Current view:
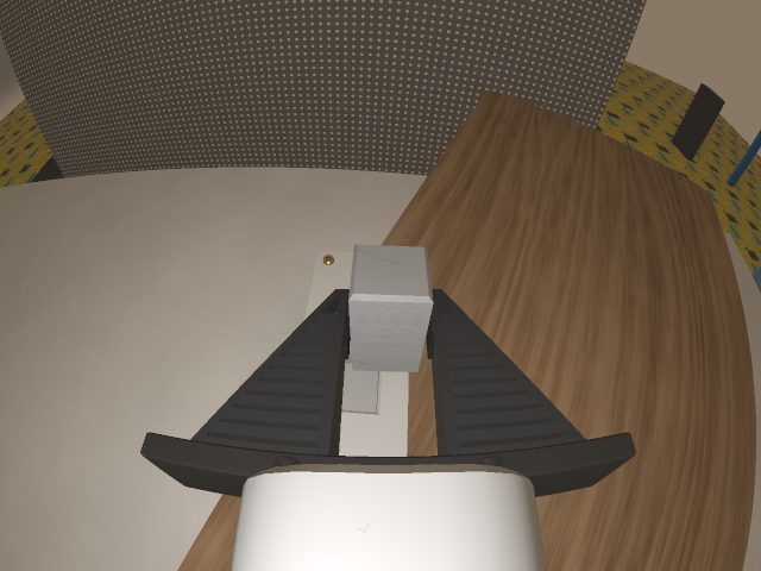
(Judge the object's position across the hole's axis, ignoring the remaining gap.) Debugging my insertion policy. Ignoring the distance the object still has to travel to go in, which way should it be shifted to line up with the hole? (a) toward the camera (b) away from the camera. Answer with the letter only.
a
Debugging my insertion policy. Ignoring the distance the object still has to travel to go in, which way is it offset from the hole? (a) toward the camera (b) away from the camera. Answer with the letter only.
b
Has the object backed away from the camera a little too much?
Yes
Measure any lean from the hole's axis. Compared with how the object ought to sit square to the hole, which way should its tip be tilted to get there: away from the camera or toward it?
Away from the camera
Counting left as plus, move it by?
14 mm
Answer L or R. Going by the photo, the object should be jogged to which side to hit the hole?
L
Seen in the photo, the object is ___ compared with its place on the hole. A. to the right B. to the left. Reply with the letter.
A
